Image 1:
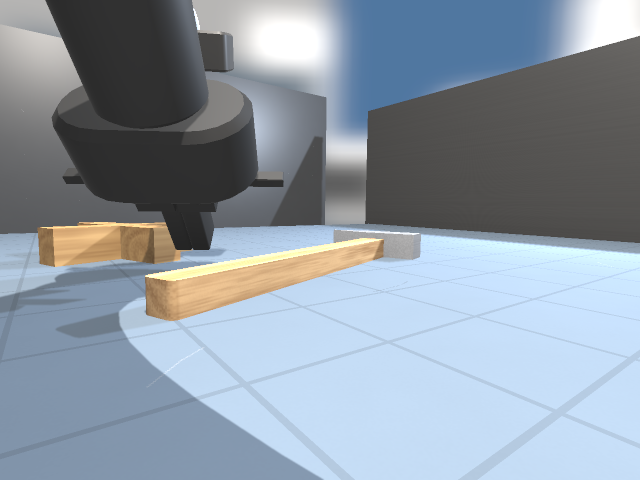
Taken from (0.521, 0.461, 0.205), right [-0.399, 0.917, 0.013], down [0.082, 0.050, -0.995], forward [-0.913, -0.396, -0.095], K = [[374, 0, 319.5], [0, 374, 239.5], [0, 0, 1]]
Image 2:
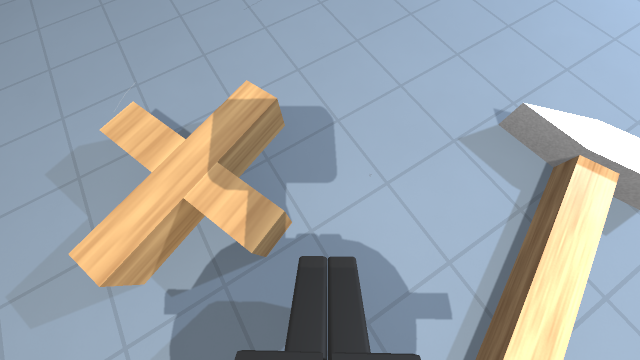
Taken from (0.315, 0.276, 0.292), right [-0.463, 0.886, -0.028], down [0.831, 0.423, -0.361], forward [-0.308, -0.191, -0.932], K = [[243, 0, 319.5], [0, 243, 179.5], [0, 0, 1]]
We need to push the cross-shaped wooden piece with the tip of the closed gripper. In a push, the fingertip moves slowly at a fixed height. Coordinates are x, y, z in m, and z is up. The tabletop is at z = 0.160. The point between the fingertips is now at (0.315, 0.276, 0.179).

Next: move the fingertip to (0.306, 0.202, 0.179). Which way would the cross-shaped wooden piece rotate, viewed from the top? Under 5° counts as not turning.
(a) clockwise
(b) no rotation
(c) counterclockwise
b
